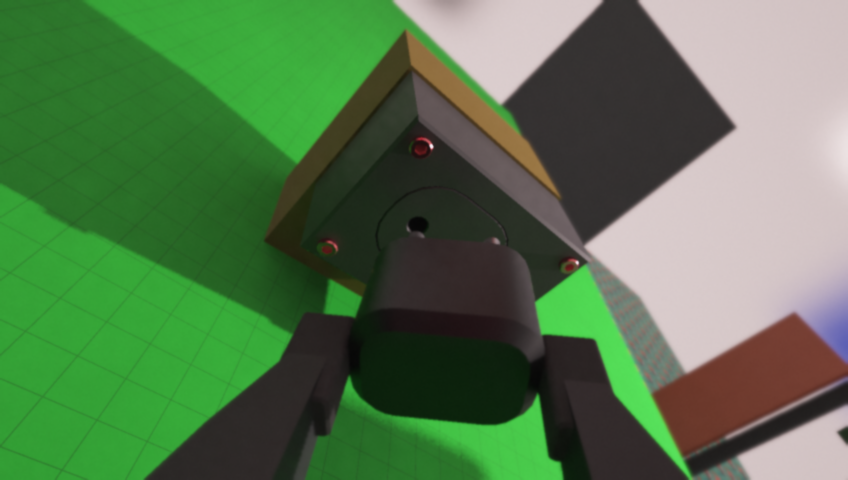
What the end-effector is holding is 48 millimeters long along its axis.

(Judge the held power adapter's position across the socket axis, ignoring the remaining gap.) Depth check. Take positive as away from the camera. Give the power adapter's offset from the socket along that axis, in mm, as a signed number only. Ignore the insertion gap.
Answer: -8.2
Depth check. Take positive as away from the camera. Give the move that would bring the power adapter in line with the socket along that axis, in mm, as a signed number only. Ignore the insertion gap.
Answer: +8.2
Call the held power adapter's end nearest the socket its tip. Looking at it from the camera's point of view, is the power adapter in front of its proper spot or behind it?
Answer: front
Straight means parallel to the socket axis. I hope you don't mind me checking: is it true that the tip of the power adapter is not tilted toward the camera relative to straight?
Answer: Yes
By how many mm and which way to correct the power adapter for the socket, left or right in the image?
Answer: 2.9 mm left
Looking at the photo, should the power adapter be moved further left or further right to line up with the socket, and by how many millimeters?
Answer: Further left, 2.9 mm
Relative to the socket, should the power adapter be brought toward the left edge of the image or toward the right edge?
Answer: It should be brought toward the left edge.
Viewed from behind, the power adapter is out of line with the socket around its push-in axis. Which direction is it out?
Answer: Counterclockwise
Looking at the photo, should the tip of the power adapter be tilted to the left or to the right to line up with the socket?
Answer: To the left.
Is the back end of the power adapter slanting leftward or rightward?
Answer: It slants leftward.
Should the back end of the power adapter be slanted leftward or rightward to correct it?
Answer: It should be slanted rightward.
